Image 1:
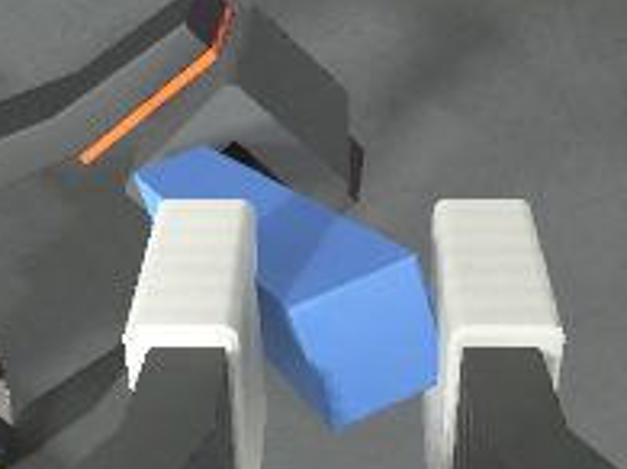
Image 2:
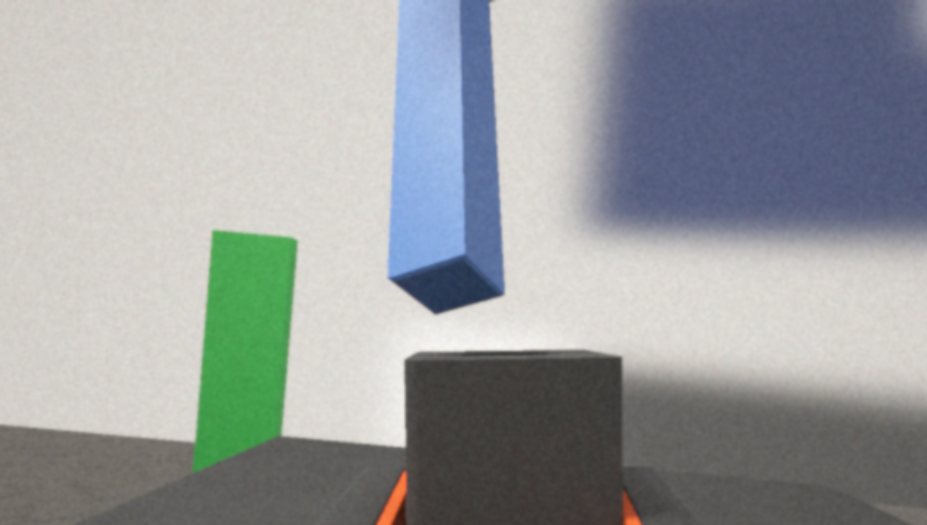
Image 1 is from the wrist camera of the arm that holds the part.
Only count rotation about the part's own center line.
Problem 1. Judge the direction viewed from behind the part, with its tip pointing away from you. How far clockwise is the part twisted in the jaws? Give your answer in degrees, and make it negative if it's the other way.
-19
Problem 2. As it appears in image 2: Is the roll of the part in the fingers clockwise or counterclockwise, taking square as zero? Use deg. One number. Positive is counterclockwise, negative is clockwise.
-19
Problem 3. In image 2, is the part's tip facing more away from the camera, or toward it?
toward
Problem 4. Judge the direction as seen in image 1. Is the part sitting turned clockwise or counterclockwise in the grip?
counterclockwise
